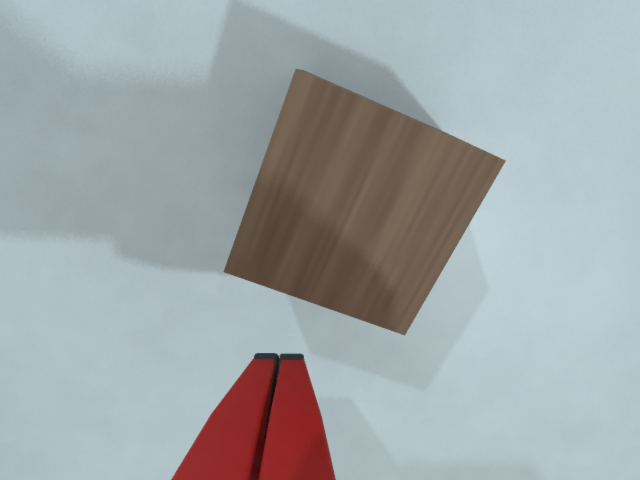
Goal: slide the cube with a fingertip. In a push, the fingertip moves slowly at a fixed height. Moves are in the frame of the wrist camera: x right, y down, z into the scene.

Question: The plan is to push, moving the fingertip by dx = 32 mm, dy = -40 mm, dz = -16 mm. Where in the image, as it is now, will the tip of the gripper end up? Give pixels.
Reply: [394, 238]

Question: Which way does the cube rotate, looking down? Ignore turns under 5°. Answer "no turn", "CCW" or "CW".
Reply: CCW

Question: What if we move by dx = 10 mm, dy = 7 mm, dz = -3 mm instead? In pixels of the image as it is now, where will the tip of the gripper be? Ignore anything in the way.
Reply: [311, 400]

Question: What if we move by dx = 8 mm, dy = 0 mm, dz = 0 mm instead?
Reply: [307, 372]

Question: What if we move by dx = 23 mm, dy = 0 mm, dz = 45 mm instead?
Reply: [345, 335]

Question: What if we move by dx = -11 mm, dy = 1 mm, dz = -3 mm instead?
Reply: [240, 378]
